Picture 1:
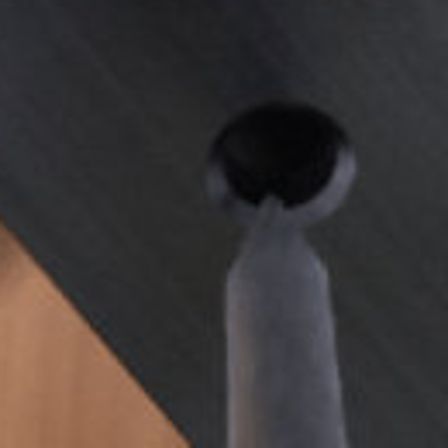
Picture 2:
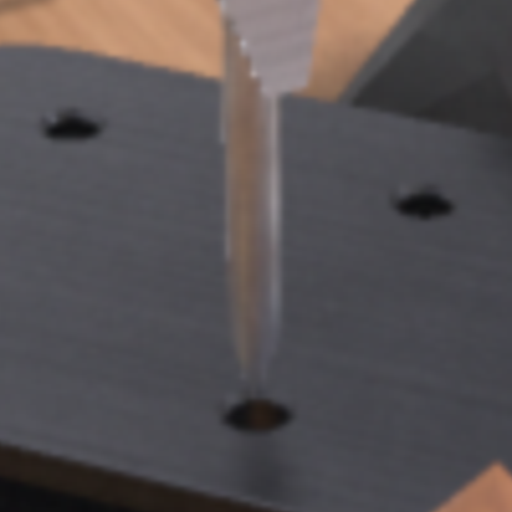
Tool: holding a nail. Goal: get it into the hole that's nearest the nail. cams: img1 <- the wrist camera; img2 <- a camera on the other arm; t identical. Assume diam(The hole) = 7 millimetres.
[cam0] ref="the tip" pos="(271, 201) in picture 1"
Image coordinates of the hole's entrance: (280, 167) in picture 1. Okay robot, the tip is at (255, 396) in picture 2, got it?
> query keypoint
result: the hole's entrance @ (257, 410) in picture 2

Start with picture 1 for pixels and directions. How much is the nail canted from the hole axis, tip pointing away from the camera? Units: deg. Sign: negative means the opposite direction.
-2

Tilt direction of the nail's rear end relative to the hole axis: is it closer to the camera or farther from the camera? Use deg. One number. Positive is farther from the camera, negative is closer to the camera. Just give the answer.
+2

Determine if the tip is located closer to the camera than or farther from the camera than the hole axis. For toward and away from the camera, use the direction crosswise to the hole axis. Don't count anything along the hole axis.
Farther
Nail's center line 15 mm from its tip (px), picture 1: (282, 364)
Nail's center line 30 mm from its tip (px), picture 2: (251, 165)
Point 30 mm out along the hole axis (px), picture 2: (248, 178)
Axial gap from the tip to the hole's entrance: 3 mm
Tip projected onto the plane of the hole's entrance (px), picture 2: (255, 415)
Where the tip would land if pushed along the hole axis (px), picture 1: (269, 178)
